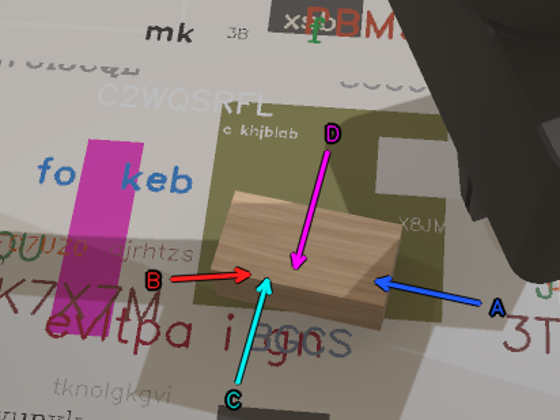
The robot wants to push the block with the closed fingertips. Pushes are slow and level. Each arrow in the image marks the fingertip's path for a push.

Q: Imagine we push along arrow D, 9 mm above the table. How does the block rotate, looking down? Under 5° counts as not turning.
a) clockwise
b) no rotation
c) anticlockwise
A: c
